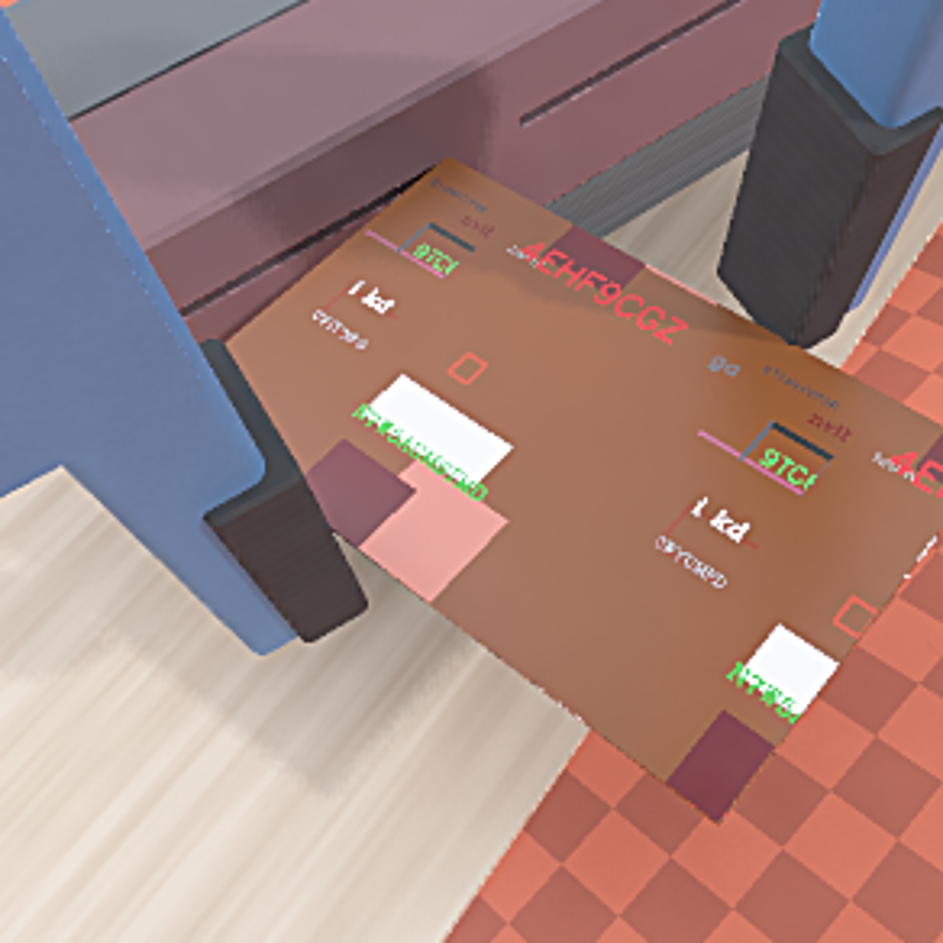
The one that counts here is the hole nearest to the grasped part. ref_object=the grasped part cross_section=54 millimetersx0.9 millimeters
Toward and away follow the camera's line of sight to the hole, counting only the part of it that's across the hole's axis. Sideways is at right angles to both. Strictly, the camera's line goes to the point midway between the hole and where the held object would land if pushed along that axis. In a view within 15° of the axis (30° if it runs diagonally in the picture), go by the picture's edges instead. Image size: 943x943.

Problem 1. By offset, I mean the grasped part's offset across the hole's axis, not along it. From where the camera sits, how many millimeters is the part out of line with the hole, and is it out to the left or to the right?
1.7 mm, to the right
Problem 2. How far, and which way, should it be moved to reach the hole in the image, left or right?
1.7 mm left
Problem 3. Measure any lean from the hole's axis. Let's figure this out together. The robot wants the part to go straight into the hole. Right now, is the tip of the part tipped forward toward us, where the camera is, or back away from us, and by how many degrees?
Forward toward us, 13 degrees.
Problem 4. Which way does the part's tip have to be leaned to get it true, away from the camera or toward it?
Away
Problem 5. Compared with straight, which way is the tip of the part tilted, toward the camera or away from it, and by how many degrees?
Toward the camera, 13°
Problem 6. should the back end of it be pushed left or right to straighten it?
left
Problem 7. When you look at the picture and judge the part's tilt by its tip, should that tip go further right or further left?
The tip should go further right.
